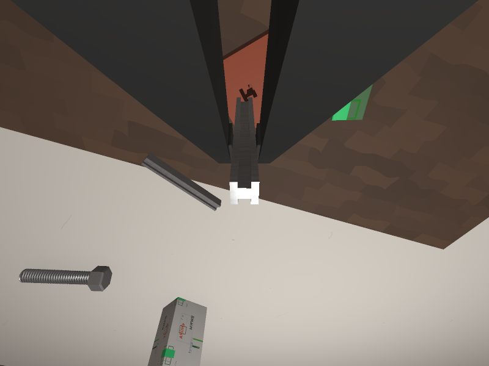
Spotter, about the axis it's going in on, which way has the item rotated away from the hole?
Clockwise
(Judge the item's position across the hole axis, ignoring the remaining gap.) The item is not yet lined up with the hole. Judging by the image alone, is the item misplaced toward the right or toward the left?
Toward the left
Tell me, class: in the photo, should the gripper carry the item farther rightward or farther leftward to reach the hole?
It should carry it farther rightward.
